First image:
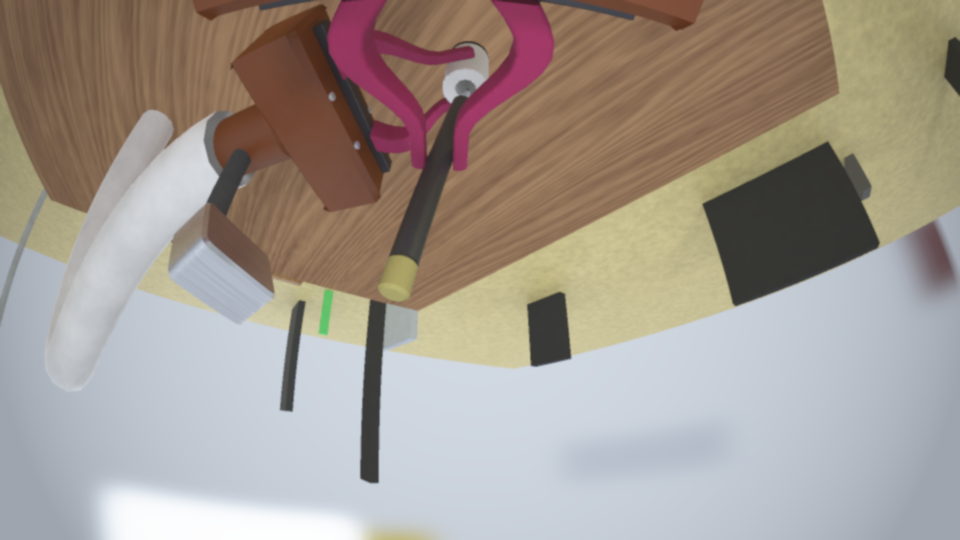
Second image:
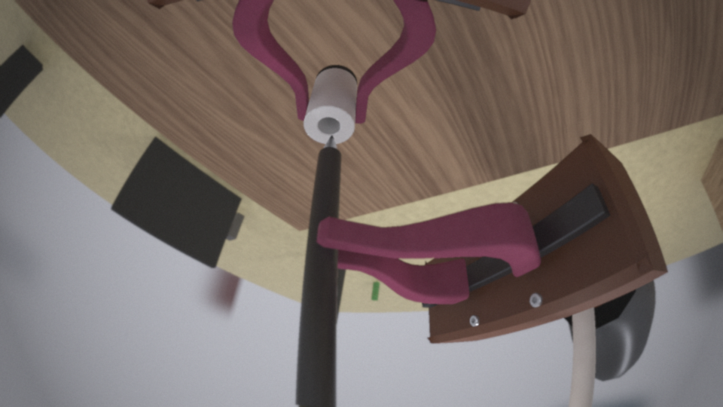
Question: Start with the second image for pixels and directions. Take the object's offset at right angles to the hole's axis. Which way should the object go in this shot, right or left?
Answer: It should go left.
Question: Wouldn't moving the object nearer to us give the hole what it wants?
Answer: Yes
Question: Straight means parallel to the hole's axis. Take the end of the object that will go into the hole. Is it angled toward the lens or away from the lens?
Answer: Away from the lens
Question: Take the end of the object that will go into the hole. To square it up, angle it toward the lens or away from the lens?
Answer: Toward the lens
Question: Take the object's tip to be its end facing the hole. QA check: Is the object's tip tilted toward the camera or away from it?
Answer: The tip is tilted 9° away from the camera.
